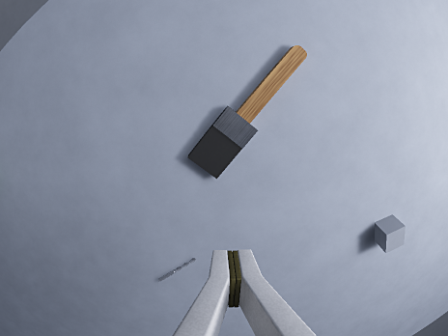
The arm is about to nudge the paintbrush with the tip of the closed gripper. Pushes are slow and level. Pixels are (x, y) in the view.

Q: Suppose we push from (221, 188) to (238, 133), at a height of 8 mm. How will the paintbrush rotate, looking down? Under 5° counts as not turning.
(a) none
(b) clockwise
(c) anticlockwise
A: b
